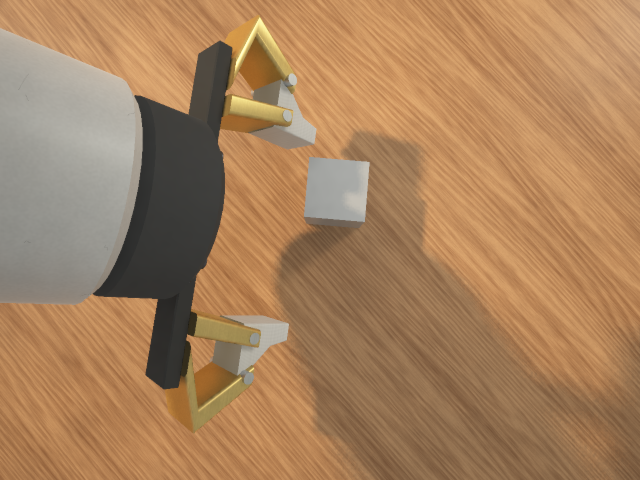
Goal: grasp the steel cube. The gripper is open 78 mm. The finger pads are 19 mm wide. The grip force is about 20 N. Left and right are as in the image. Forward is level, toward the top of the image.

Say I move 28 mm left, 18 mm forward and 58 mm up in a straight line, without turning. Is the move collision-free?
Yes
